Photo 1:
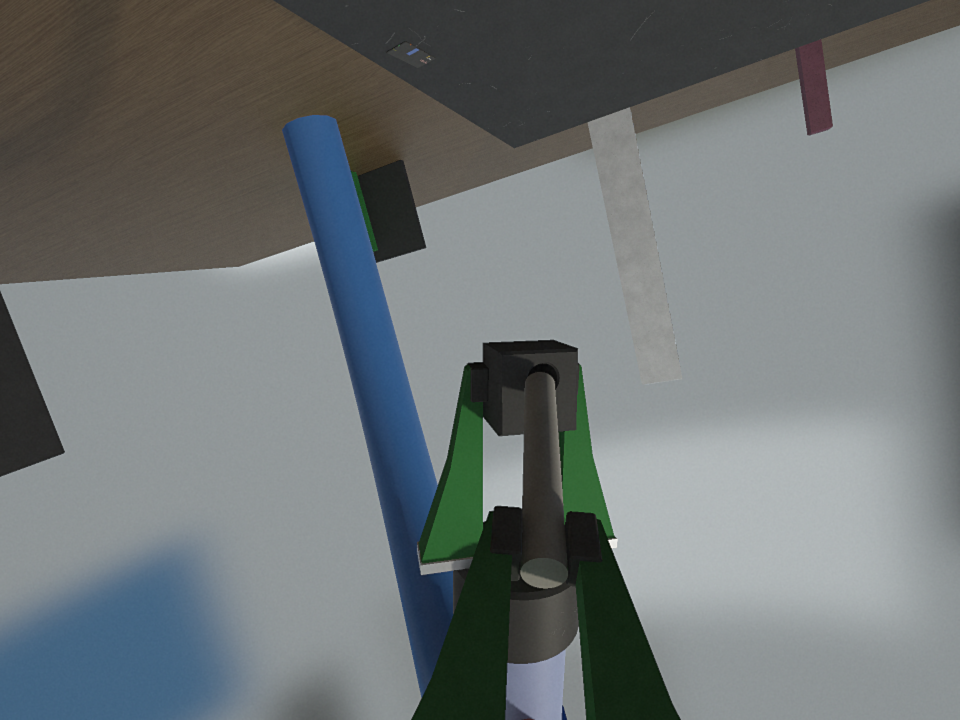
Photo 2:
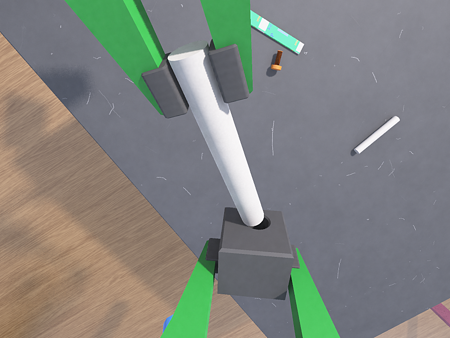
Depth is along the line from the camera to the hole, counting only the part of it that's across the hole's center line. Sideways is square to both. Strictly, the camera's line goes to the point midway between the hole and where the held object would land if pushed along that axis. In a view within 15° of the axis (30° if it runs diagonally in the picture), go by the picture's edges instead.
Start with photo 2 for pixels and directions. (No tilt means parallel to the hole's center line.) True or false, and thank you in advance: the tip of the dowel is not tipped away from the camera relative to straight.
False
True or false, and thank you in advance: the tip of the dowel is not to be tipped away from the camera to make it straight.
True
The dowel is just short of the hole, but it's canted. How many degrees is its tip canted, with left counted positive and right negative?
-15°
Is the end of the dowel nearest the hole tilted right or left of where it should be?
right
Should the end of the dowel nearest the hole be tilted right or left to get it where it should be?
left
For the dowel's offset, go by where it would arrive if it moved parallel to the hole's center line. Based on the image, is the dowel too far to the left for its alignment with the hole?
Yes
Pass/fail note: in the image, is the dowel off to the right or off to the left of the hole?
Off to the left
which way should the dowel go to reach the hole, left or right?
right
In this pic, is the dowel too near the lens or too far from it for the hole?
Too near
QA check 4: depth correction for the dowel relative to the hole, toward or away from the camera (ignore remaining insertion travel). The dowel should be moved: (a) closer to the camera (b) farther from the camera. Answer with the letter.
b
